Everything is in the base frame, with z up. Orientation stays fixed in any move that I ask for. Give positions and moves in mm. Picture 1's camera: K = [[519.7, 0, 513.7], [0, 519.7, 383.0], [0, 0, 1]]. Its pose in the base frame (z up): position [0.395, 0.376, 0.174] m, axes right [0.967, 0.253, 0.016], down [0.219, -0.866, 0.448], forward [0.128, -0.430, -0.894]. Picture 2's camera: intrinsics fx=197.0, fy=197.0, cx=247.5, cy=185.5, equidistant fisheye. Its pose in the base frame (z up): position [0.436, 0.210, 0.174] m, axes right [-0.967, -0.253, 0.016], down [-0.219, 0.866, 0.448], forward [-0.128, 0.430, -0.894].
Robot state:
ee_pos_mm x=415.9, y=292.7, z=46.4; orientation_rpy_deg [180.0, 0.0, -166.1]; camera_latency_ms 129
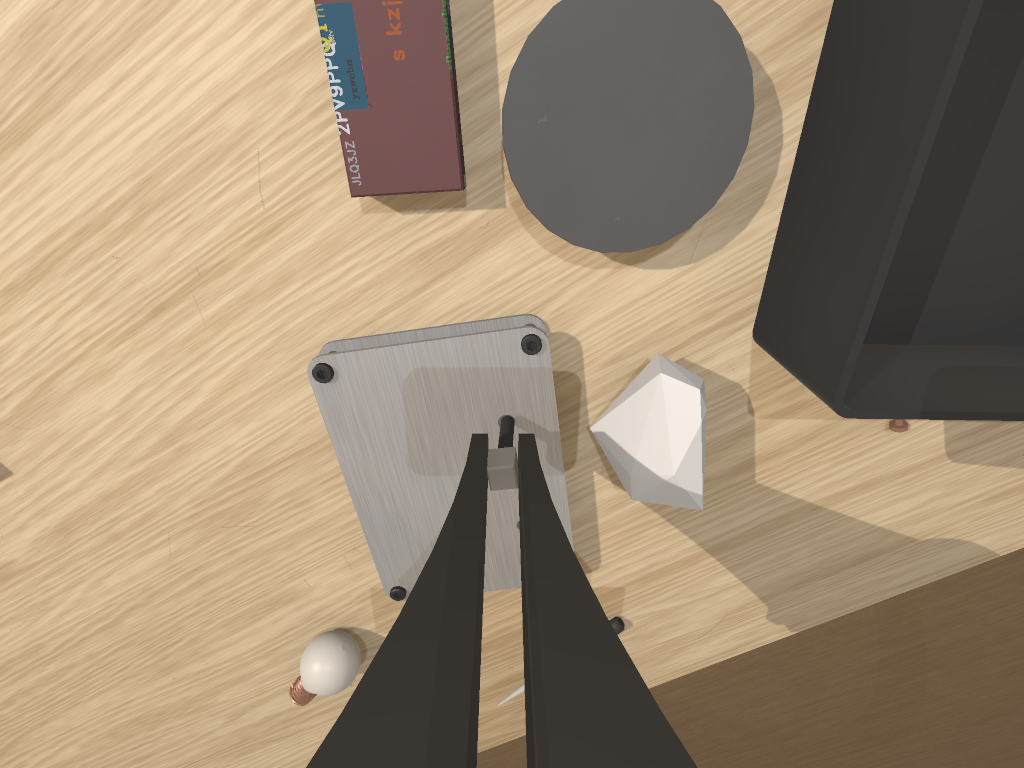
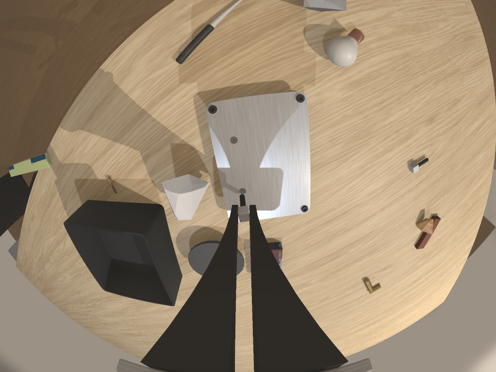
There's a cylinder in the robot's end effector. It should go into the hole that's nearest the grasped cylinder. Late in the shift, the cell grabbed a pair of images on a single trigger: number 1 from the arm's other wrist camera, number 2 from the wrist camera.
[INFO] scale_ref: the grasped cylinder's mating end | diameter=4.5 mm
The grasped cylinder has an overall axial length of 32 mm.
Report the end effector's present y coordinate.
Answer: 292.7
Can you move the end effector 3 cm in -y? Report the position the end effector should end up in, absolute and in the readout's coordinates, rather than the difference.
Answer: x=415.9, y=262.7, z=46.4
